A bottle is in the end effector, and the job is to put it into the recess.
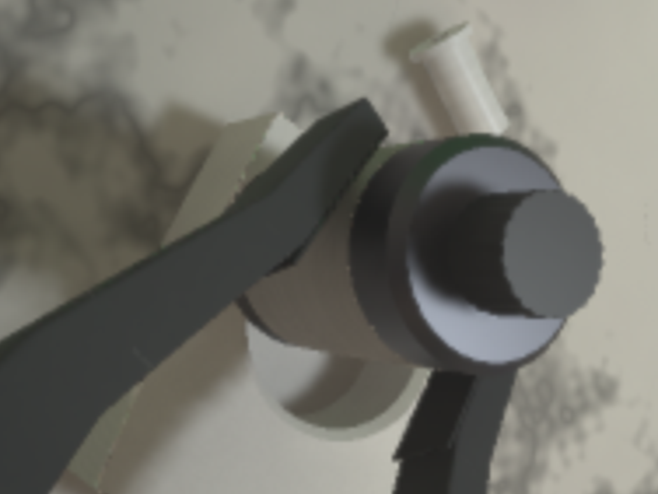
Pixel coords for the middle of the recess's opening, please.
[343, 328]

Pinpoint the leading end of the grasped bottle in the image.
[301, 253]

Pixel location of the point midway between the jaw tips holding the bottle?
[424, 229]

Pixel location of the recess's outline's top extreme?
[346, 226]

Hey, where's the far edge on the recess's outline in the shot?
[427, 332]

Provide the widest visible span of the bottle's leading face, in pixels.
163 px

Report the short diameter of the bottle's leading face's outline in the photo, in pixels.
139 px

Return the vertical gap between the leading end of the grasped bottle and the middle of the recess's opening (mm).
1.7 mm

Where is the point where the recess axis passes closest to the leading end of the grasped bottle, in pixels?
[347, 329]

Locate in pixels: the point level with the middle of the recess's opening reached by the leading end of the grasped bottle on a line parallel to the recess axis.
[297, 253]

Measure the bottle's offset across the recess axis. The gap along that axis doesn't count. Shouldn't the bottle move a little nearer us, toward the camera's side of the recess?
No

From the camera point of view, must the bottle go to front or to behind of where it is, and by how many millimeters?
To behind, 10.0 mm

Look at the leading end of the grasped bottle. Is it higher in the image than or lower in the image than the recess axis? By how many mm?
higher, 12.6 mm

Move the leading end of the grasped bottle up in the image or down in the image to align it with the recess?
down
